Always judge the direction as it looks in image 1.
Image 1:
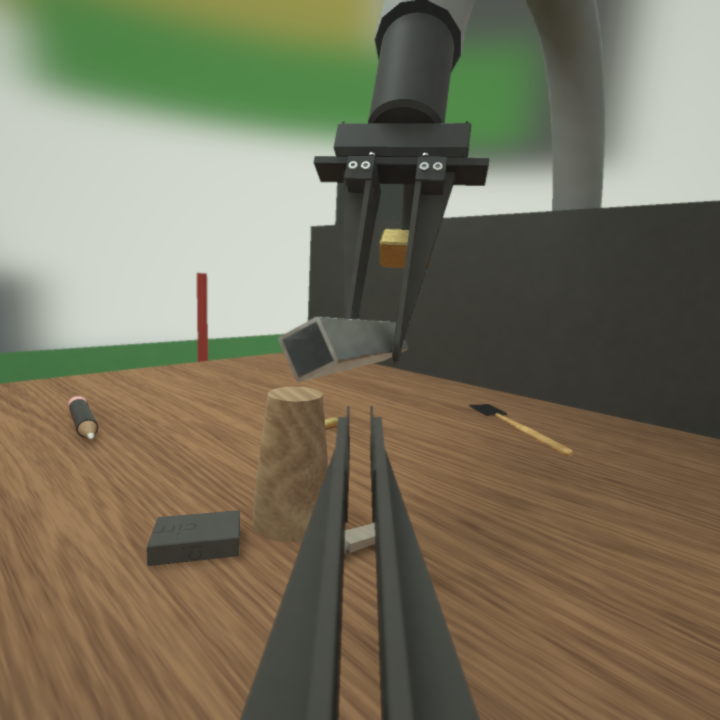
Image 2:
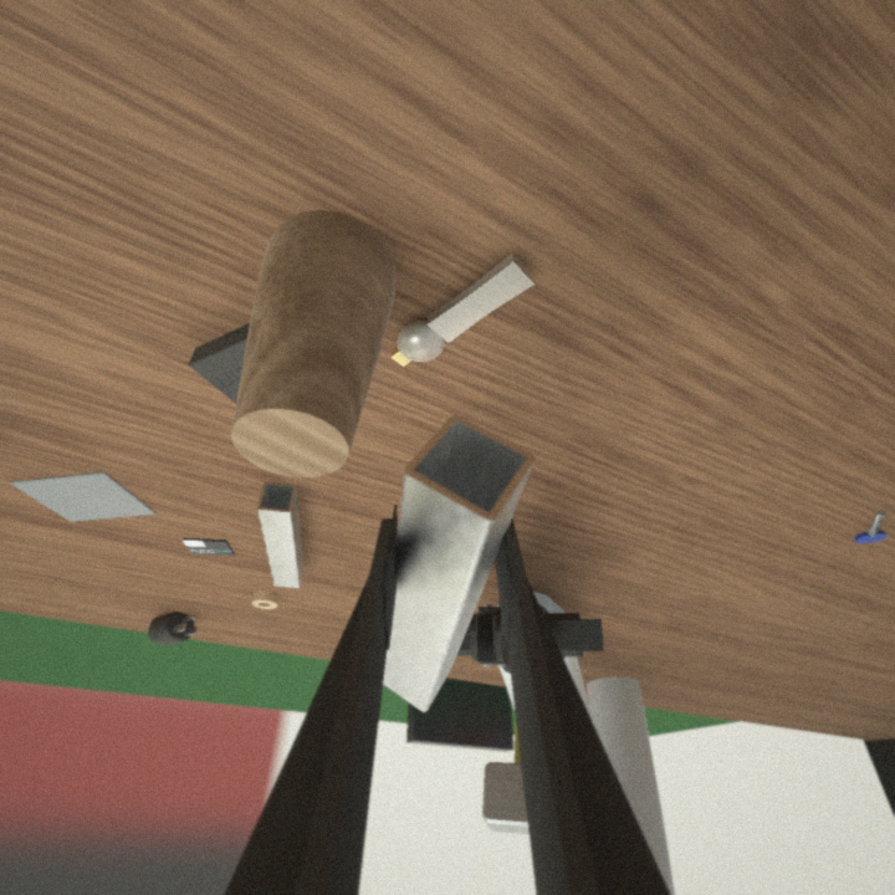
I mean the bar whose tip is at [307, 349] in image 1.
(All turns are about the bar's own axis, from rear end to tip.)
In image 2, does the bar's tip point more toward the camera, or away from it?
away
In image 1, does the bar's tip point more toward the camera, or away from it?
toward
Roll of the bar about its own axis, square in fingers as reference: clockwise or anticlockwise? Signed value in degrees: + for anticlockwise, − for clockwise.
31
